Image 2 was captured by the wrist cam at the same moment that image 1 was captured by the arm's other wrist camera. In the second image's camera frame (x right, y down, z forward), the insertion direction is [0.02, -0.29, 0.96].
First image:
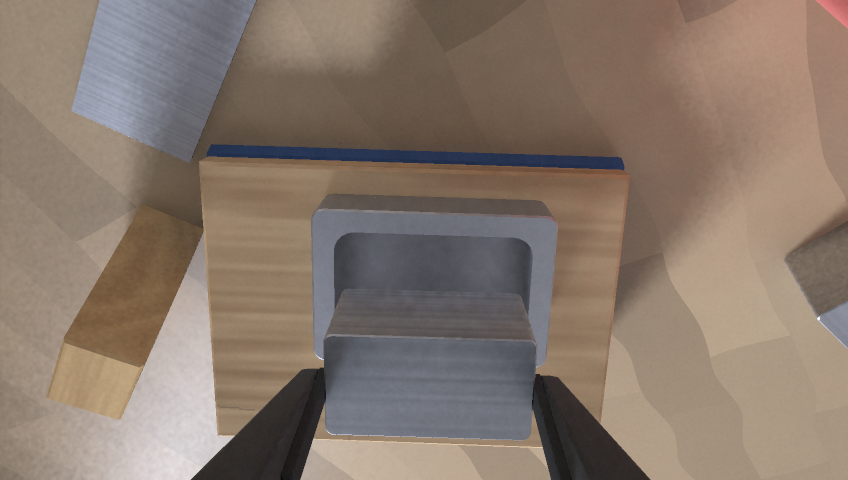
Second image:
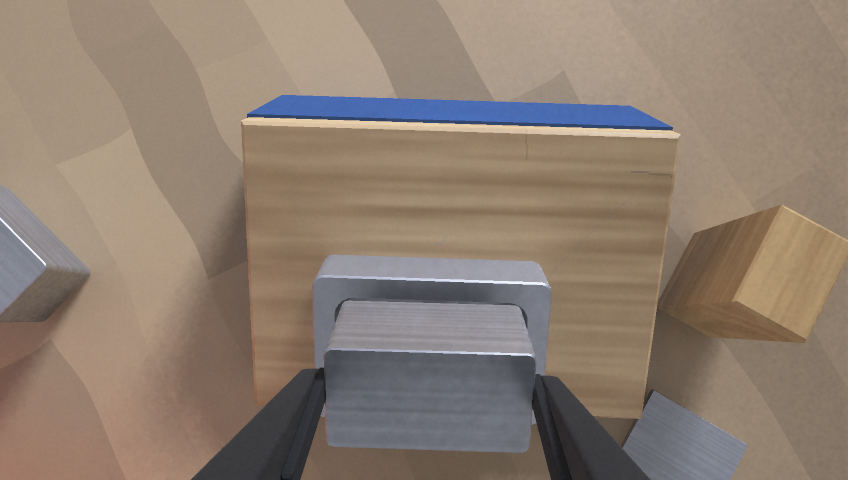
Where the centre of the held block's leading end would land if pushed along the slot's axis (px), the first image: x=430, y=317
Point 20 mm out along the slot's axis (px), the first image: x=430, y=332
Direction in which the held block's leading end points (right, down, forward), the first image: [0.02, -0.29, 0.96]
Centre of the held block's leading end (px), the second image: x=430, y=346
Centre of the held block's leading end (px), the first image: x=430, y=335
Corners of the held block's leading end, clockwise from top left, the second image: x=341, y=299, x=521, y=305, x=515, y=391, x=342, y=386
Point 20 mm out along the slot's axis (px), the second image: x=428, y=402

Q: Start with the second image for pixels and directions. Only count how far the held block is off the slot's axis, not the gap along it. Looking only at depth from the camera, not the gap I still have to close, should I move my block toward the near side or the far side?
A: Toward the far side.

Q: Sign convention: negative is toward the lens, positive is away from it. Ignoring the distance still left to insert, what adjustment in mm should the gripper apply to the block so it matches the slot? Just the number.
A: 5.8
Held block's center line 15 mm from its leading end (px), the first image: x=429, y=371

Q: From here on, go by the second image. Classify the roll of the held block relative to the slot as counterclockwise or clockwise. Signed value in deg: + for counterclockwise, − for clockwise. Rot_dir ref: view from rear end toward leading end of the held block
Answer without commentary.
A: 0
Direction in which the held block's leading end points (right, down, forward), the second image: [0.02, -0.29, 0.96]
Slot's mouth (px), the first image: x=431, y=291
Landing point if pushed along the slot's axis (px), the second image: x=430, y=328
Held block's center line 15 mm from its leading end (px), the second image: x=429, y=384
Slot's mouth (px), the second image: x=429, y=353
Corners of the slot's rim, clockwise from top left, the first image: x=333, y=231, x=534, y=238, x=525, y=348, x=334, y=341

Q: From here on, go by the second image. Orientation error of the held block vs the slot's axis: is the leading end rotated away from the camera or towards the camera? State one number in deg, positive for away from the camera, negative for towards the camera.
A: 0
